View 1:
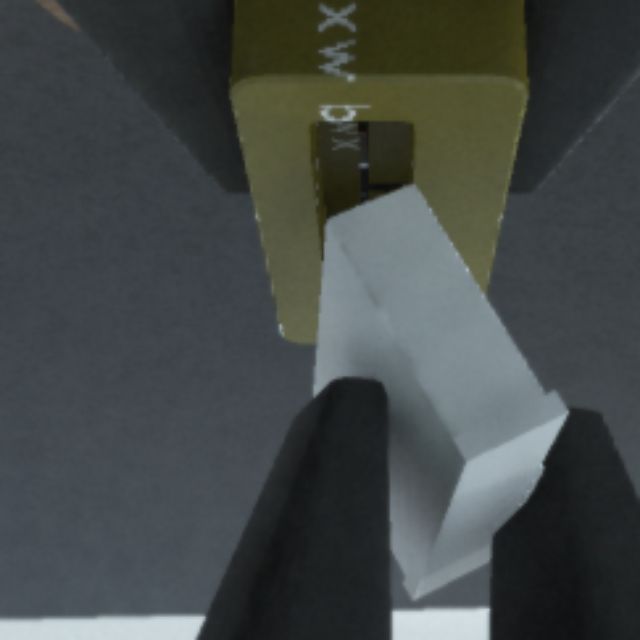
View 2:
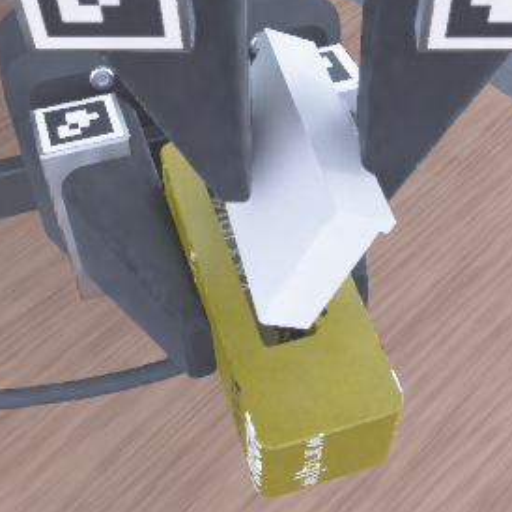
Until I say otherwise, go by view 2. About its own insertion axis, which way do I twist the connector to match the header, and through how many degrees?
Counterclockwise, through 6 degrees.
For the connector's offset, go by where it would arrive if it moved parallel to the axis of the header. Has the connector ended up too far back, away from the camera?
No
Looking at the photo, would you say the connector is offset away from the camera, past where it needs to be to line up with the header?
No
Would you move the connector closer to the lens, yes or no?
No
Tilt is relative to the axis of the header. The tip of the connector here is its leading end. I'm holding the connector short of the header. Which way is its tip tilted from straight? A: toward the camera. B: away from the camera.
A
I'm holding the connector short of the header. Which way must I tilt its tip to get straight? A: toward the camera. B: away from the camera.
B
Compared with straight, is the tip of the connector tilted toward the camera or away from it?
The tip is tilted 12° toward the camera.
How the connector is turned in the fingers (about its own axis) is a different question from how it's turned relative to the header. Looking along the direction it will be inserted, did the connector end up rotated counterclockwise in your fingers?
Yes
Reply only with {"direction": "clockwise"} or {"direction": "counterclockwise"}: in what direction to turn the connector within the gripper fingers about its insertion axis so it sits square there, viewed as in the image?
{"direction": "clockwise"}
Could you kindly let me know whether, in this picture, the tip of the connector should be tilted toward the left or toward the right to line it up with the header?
The tip should be tilted toward the right.
